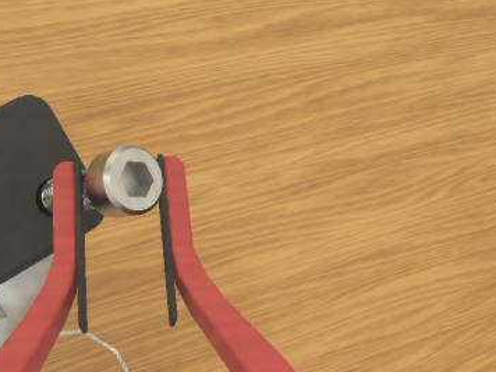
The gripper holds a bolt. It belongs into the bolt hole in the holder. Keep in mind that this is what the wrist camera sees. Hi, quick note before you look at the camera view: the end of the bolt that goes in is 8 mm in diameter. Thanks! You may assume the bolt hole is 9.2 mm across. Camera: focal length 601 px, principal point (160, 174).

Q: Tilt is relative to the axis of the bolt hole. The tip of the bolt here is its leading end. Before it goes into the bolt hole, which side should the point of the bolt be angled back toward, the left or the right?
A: It should be angled back toward the right.
